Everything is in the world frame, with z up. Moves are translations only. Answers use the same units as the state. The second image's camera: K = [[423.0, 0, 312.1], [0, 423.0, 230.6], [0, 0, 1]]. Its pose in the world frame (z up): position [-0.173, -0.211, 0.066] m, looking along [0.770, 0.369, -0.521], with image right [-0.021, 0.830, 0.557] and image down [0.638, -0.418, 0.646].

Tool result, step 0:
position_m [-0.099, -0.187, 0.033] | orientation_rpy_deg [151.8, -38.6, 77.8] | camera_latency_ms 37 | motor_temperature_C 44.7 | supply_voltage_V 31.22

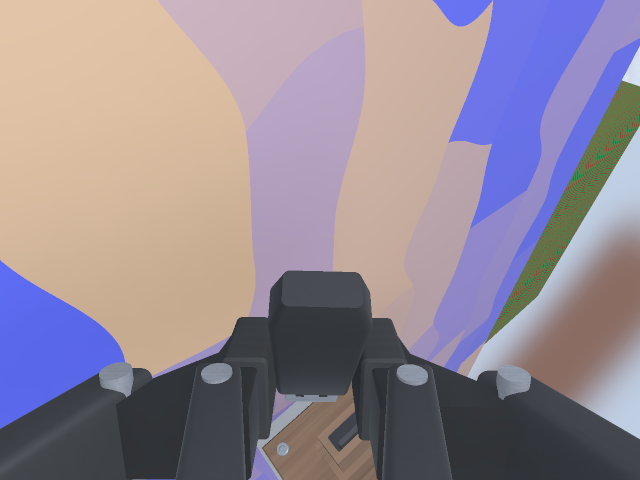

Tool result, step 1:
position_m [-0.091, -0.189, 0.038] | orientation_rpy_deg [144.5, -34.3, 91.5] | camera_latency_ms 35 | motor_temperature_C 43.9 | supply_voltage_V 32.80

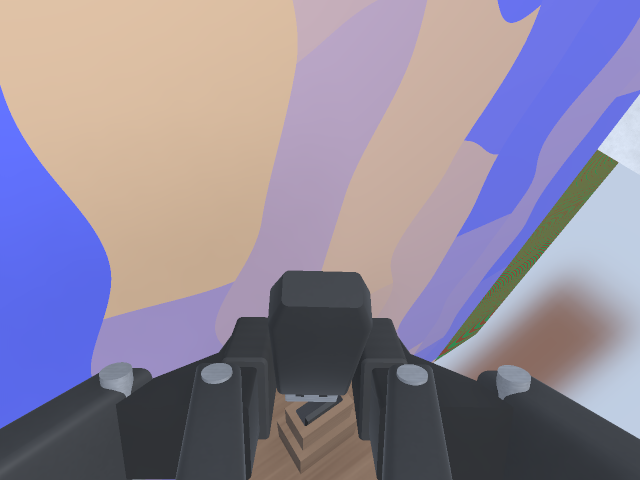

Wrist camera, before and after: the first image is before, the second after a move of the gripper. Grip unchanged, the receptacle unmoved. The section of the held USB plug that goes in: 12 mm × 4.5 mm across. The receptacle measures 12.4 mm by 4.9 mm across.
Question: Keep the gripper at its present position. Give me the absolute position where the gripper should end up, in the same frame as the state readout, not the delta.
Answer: [-0.091, -0.189, 0.038]
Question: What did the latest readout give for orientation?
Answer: [144.5, -34.3, 91.5]
